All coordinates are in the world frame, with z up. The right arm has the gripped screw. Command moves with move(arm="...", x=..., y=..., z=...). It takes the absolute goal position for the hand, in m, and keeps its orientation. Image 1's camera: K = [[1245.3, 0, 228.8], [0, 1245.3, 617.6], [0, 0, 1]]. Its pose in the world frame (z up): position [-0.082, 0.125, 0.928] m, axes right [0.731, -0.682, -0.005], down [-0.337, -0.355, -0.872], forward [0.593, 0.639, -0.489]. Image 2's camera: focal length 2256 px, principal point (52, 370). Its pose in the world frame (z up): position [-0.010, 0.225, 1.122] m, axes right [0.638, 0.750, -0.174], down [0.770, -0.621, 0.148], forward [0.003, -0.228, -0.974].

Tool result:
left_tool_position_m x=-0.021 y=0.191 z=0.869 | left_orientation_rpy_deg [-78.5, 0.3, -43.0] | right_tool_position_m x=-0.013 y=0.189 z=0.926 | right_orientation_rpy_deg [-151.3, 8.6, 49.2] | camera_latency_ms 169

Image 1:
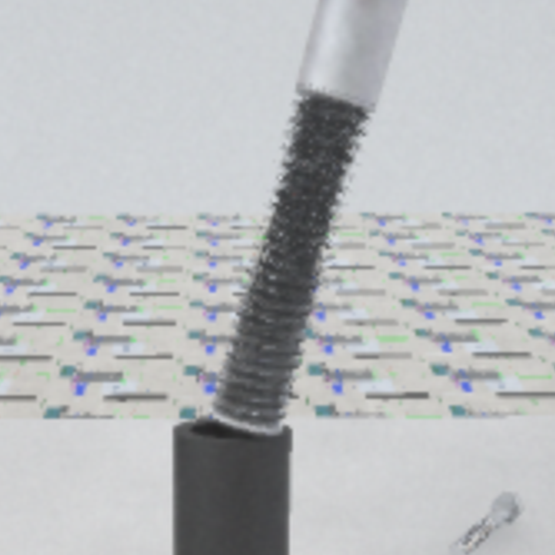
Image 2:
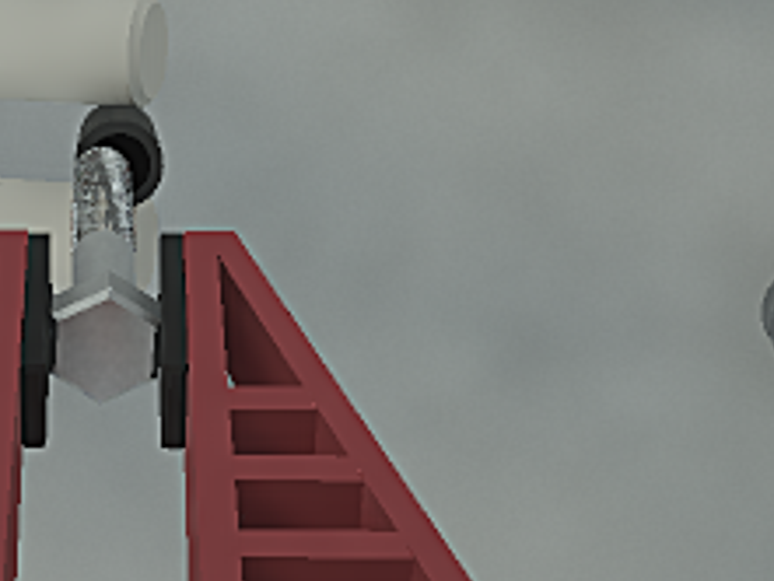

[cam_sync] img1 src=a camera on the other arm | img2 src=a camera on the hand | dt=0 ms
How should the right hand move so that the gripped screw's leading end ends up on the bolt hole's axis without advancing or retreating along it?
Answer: move(arm="right", x=-0.013, y=0.191, z=0.926)
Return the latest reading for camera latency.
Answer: 169 ms
